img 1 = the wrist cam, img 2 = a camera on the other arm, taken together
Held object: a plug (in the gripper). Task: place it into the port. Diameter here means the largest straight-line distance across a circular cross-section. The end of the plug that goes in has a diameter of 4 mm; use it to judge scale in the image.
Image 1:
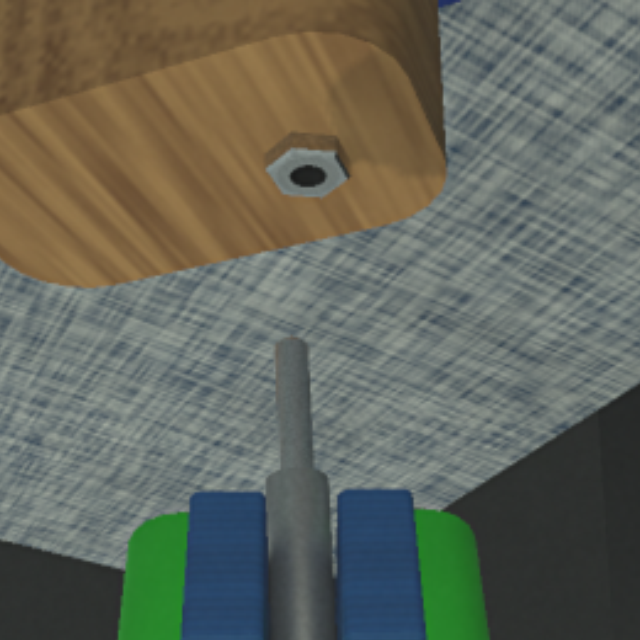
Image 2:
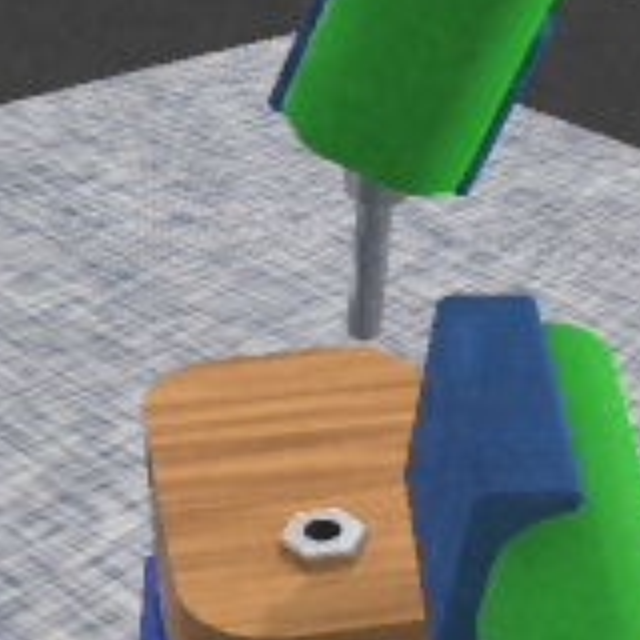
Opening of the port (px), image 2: (322, 530)

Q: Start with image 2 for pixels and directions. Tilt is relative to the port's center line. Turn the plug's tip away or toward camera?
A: toward

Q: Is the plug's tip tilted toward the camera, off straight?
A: No.
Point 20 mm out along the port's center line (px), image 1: (310, 319)
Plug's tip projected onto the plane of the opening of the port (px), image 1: (288, 152)
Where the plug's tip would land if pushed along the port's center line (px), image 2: (365, 522)
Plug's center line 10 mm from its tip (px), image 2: (370, 257)

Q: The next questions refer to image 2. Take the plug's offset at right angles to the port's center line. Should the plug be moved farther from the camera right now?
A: No

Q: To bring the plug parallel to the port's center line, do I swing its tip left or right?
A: Right

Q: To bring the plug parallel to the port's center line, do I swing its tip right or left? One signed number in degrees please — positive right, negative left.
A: 5.7
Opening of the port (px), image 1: (308, 176)
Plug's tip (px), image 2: (363, 335)
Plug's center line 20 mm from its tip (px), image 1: (297, 498)
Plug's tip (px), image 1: (291, 343)

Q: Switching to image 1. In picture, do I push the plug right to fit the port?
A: Yes

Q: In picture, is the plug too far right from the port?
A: No

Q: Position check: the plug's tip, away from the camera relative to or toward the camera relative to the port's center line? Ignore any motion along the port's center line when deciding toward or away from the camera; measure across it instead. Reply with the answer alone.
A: Toward
